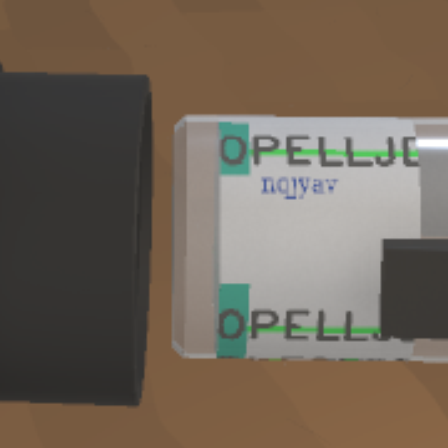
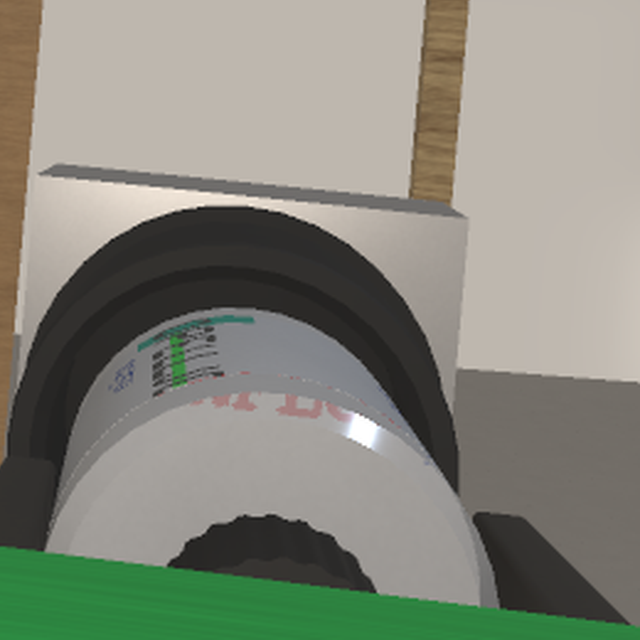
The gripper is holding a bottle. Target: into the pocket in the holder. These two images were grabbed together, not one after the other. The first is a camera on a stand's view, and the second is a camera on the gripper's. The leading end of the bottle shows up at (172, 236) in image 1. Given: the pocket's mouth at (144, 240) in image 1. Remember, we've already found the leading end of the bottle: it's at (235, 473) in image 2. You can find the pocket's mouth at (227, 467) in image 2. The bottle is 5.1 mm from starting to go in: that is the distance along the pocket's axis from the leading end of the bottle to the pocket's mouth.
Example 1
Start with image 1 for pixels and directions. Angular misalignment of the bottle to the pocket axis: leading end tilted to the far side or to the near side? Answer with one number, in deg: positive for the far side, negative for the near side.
-3
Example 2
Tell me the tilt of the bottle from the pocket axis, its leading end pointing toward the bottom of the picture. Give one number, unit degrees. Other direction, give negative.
1
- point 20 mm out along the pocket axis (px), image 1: (256, 244)
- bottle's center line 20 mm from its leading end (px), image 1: (285, 237)
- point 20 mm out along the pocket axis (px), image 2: (227, 512)
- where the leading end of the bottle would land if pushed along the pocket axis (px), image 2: (235, 463)
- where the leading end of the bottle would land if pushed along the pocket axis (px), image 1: (144, 235)
